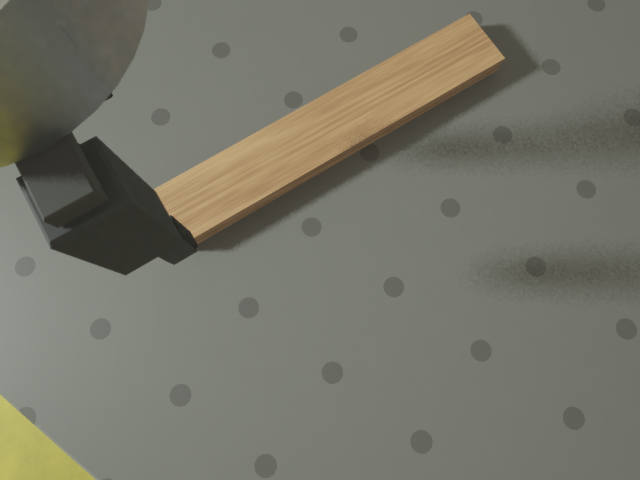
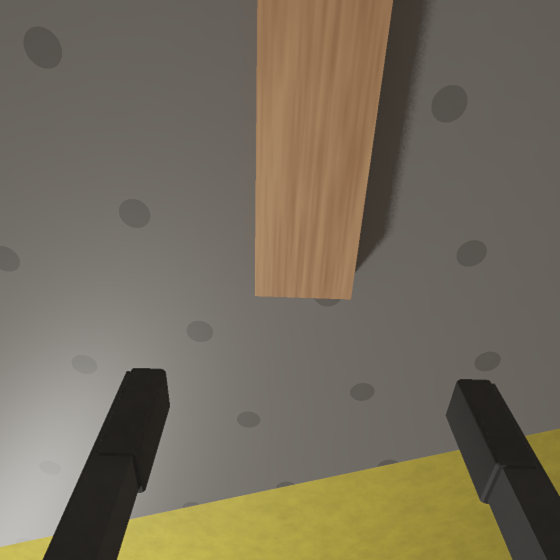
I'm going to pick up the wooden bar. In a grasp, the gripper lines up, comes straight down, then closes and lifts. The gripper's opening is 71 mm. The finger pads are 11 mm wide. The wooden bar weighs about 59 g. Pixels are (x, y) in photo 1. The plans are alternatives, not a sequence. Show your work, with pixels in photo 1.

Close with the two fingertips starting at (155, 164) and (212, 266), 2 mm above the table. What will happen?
Way in: clear.
The fingers overlap it by 10 mm from their tips.
Width at the pads: 35 mm
Once gripped, the pads press on it head-on.
Weight: about 59 g
Center of mass: (332, 127), 100 mm horizontally from the middle of where it's gripped
The pads can hold that.
Answer: It's held firmly, and lifts cleanly.

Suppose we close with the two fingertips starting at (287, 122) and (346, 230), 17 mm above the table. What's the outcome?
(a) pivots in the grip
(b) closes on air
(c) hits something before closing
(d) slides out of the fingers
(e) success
Way in: clear.
Between the pads: nothing. They close 5 mm short of it.
Answer: b

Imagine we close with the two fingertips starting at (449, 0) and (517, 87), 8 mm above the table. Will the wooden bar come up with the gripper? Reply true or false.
Way in: clear.
The fingers overlap it by 4 mm from their tips.
Width at the pads: 35 mm
Once gripped, the pads press on it head-on.
Weight: about 59 g
Center of mass: (332, 127), 107 mm horizontally from the middle of where it's gripped
The pads can hold that.
Answer: true

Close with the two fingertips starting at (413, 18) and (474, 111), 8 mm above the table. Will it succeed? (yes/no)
Way in: clear.
The fingers overlap it by 4 mm from their tips.
Width at the pads: 36 mm
Once gripped, the pads press on it head-on.
Weight: about 59 g
Center of mass: (332, 127), 79 mm horizontally from the middle of where it's gripped
The pads can hold that.
Answer: yes

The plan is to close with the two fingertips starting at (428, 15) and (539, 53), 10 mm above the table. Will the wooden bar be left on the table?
Way in: clear.
The fingers overlap it by 3 mm from their tips.
They only catch its edge, so the first finger pushes it aside.
Answer: Yes.

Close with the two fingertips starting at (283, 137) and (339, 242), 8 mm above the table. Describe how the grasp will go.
Way in: a finger hits the wooden bar at (267, 126).
Answer: A finger hits the wooden bar on the way in.
